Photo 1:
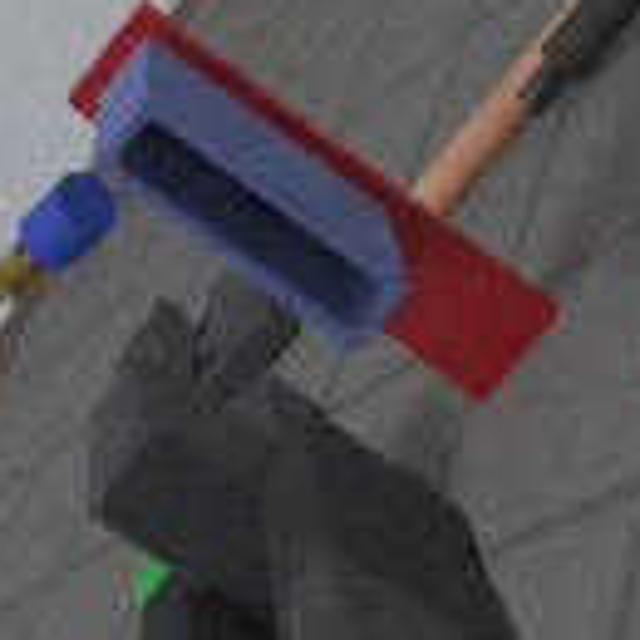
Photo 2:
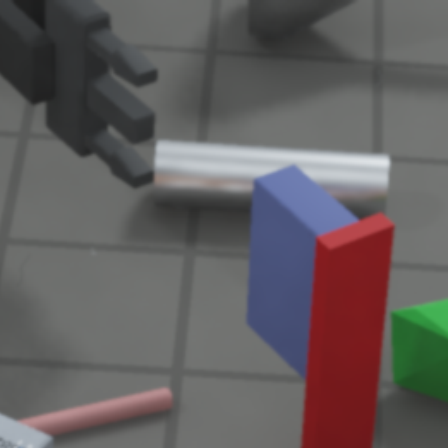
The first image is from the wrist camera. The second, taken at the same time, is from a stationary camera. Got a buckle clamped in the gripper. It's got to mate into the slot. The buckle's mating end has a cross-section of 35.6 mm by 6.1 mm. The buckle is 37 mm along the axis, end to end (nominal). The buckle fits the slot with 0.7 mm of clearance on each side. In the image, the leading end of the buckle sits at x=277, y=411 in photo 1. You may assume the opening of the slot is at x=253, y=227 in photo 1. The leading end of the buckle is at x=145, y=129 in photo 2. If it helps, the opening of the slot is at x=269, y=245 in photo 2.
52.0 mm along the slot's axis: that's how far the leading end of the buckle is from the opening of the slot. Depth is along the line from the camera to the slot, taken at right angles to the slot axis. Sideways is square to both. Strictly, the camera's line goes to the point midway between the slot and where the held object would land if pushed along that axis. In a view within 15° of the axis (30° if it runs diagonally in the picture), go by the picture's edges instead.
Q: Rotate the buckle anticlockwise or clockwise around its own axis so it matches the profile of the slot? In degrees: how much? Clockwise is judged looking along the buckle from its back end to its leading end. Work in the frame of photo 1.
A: Clockwise, 1 deg

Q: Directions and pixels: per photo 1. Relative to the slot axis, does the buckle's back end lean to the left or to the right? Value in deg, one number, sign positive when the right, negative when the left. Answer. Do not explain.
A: 1

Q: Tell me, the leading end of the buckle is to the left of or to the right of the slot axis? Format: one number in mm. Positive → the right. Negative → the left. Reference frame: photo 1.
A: 0

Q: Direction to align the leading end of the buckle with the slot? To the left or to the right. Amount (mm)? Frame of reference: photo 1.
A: 0 mm

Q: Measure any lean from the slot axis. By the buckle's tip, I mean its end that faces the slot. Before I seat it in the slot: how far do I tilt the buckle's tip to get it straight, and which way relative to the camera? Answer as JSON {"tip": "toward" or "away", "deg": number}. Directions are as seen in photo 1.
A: {"tip": "toward", "deg": 2}

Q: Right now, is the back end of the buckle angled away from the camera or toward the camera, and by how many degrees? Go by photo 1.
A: Toward the camera, 2 degrees

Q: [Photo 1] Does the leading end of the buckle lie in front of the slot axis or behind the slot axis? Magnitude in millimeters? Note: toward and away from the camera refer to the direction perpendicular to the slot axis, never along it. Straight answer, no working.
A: 0 mm

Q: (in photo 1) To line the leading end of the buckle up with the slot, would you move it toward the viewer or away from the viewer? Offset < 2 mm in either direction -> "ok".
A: ok
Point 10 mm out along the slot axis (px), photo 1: x=257, y=256
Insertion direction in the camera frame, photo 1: [0.00, -0.23, 0.97]
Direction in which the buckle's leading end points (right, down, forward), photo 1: [-0.02, -0.20, 0.98]
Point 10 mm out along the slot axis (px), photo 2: x=244, y=222
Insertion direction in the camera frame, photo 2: [0.58, 0.59, -0.57]
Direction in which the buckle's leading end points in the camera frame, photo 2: [0.61, 0.57, -0.54]
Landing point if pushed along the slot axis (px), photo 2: x=269, y=243
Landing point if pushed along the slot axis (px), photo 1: x=250, y=224

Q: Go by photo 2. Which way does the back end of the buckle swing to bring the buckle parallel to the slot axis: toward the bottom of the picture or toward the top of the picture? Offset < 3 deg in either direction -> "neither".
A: neither

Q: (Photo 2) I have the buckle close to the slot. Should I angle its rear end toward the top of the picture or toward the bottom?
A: Top
